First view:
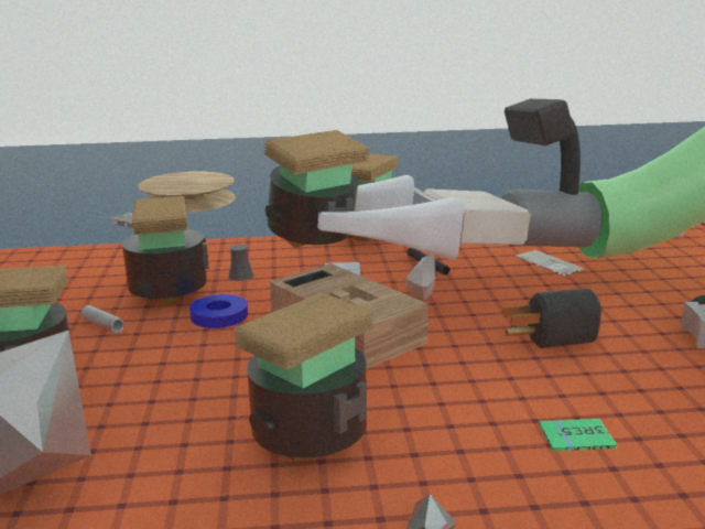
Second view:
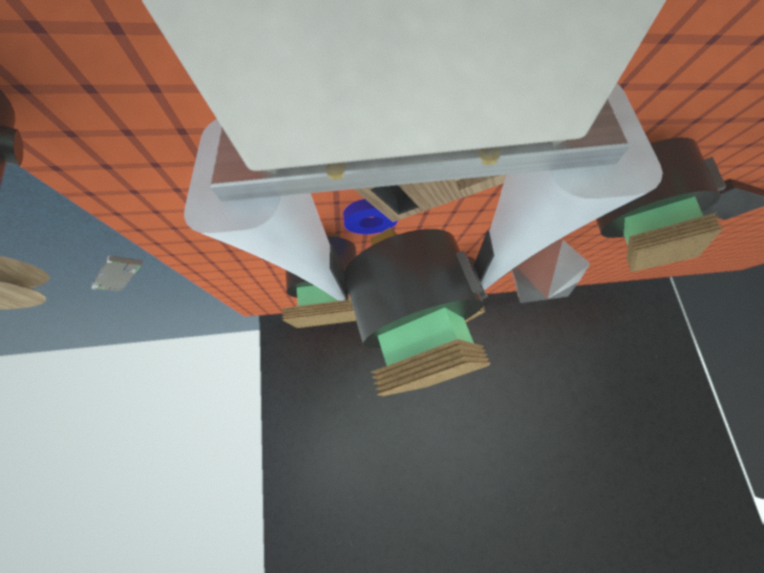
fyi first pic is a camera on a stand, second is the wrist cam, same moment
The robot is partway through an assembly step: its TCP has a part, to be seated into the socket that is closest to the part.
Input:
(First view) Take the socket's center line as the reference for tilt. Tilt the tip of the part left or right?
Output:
Right
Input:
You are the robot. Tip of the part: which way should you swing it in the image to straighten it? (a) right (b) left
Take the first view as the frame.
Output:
a
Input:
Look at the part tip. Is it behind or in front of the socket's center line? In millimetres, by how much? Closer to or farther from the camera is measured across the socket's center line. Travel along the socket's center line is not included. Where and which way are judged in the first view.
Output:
5.3 mm behind
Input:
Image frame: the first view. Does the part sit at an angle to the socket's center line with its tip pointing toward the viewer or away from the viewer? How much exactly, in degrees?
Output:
9.4° away
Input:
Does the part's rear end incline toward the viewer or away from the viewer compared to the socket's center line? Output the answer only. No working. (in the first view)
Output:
Toward
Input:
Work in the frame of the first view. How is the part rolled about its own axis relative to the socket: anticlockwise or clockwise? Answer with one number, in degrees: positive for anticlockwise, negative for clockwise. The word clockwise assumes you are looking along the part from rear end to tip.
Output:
-2.3
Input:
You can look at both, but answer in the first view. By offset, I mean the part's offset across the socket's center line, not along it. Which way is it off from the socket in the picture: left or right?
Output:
Right
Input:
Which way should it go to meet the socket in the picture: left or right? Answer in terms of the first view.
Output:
Left
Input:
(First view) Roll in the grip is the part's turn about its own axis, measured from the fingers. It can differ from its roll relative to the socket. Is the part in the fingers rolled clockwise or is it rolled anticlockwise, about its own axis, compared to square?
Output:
Anticlockwise
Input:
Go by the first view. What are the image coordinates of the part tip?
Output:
[308, 239]
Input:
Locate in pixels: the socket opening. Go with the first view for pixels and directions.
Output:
[308, 278]
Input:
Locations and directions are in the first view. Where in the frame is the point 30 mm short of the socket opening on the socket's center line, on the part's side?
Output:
[306, 236]
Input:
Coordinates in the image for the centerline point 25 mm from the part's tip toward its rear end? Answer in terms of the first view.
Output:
[311, 206]
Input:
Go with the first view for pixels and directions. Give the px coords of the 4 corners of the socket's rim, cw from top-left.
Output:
[284, 281], [321, 270], [331, 274], [293, 286]
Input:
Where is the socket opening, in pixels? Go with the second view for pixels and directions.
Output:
[396, 199]
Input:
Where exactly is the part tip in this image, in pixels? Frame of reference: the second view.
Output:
[393, 243]
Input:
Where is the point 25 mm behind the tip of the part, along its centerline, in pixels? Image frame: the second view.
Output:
[409, 287]
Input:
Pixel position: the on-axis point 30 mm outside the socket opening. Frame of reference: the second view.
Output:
[404, 251]
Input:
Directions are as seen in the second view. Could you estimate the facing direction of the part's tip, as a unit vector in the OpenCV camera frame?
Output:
[-0.29, -0.89, 0.35]
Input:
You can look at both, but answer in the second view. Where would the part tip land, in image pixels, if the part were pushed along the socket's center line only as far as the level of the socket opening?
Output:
[387, 197]
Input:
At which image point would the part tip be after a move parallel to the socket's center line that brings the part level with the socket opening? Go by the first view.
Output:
[310, 275]
